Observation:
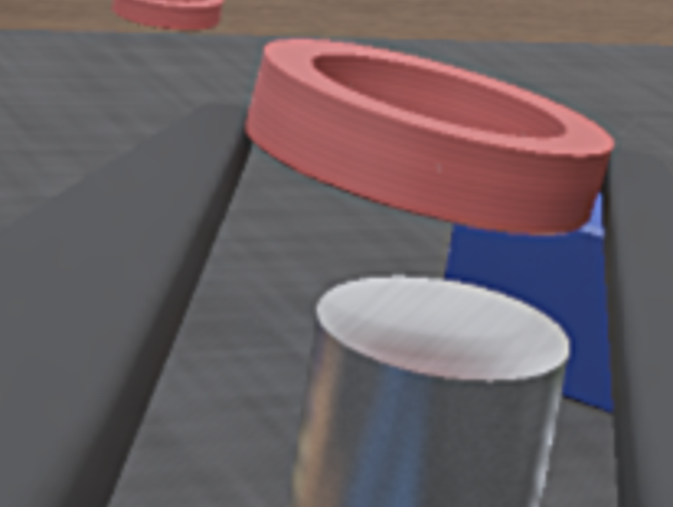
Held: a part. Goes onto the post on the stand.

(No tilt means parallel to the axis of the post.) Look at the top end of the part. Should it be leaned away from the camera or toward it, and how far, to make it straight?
Toward the camera, 5 degrees

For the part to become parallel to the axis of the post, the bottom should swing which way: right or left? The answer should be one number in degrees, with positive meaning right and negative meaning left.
6

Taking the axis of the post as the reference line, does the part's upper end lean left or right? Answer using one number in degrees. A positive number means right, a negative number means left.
6

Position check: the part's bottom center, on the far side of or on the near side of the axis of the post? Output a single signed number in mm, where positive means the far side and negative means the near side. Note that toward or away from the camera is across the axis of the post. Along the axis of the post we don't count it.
4.2

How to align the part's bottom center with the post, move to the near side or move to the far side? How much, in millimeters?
near side, 4.2 mm
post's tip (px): (443, 325)
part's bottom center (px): (418, 172)
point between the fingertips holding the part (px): (427, 149)
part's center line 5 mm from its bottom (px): (436, 106)
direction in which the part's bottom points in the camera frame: [-0.26, 0.95, 0.17]

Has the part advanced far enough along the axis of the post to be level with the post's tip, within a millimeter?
no
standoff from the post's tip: 9.6 mm
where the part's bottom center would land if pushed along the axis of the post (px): (397, 296)
